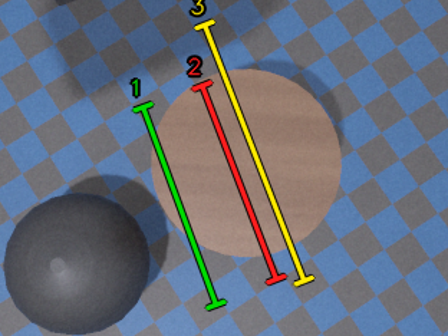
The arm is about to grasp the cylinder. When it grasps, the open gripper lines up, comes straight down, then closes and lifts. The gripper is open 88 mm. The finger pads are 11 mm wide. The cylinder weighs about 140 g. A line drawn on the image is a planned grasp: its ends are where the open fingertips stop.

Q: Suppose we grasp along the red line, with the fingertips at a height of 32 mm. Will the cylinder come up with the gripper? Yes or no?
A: Yes
